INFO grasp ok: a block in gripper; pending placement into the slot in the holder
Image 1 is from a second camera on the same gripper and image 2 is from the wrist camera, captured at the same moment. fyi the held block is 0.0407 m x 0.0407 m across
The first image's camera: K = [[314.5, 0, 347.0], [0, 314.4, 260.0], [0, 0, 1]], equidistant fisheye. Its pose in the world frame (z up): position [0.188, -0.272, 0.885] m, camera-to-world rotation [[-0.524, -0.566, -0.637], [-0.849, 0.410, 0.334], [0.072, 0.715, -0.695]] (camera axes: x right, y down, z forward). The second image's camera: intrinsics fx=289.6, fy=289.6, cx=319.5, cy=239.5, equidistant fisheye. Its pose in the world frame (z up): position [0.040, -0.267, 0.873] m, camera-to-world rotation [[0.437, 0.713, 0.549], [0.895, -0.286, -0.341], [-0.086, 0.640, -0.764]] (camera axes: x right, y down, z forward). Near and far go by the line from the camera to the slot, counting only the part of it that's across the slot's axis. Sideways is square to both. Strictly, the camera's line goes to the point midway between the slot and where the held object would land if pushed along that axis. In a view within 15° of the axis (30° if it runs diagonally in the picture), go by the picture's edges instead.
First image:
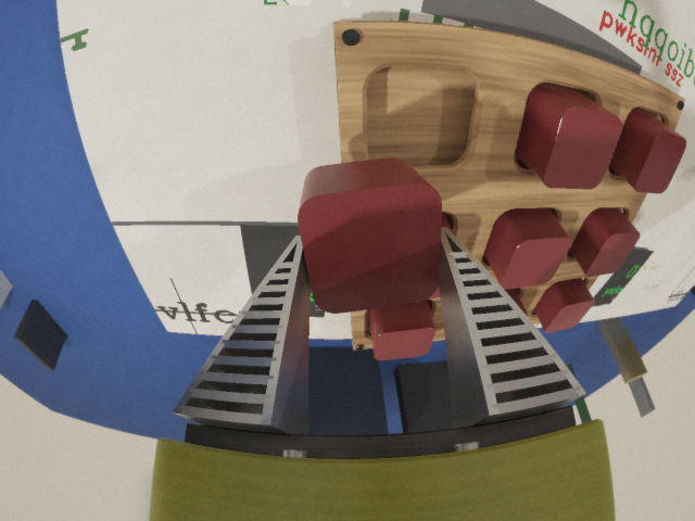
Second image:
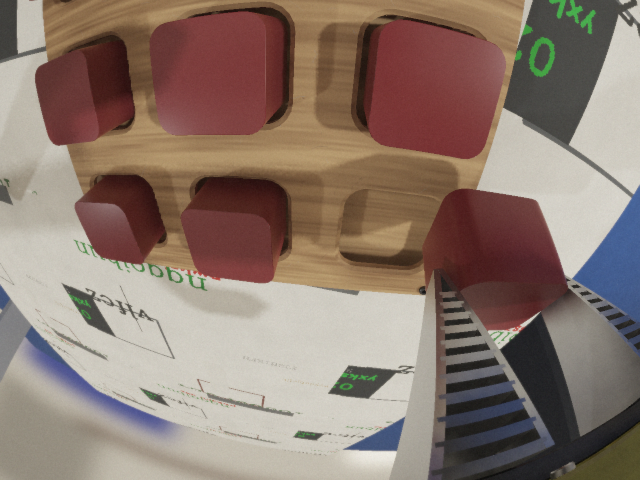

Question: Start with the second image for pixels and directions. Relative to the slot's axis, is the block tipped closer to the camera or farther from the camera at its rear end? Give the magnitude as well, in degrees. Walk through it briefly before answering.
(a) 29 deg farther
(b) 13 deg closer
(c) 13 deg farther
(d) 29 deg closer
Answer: Leading end at (479, 229)
30 mm back along its center line: (494, 300)
If it were straight, that would be at (507, 287)
The difference has a component of 11.3 px farther from the camera
At about 1.74 px/mm, that's 11.3 / 1.74 = 6.5 mm
Its rear end leans asin(6.5 / 30) = 13° that way, so its leading end points closer to the camera
So: c
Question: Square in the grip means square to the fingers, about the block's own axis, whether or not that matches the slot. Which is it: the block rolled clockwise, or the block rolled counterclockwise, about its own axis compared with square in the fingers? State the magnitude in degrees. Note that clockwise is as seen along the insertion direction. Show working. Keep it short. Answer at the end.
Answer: Across its leading end, its midline runs from (431, 224) to (520, 233)
Square in the fingers, that would run from (432, 223) to (520, 234)
So it's rolled about 1° counterclockwise
So: Counterclockwise, 1 deg
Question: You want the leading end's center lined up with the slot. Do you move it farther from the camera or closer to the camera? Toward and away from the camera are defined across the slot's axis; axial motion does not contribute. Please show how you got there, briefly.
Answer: The second image: leading end at (479, 229), slot at (389, 236)
The first image: leading end at (362, 212), slot at (424, 122)
Let g be the gap along the axis, d the offset away from the second image's camera, and s the offset to the right in the second image
s ≈ 38.7 mm
In the second image it looks 2.7 mm out along the axis: 0.64 g + 0.75 d - 0.17 s = 2.7
In the first image it looks 13.0 mm out along the axis: 0.45 g - 0.88 d - 0.12 s = 13.0
Solving: g = 23.8 mm, d = -7.9 mm
So: Farther
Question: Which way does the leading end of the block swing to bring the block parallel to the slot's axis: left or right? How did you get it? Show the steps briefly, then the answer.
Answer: Leading end at (479, 229)
30 mm back along its center line: (494, 300)
If it were straight, that would be at (507, 287)
The difference has a component of 12.8 px left
At about 2.9 px/mm, that's 12.8 / 2.9 = 4.4 mm
Its rear end leans asin(4.4 / 30) = 8° that way, so its leading end points right
So: Left
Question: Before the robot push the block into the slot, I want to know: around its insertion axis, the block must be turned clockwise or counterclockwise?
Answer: Clockwise
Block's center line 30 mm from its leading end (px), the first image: (373, 248)
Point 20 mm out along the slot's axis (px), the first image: (439, 142)
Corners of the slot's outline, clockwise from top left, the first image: (366, 67), (483, 72), (467, 170), (368, 173)
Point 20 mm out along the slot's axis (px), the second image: (393, 266)
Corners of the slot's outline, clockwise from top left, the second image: (346, 188), (449, 201), (421, 274), (336, 266)
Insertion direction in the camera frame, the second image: [0.09, -0.64, 0.76]
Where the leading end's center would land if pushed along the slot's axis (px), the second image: (462, 197)
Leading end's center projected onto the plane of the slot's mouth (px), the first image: (356, 180)
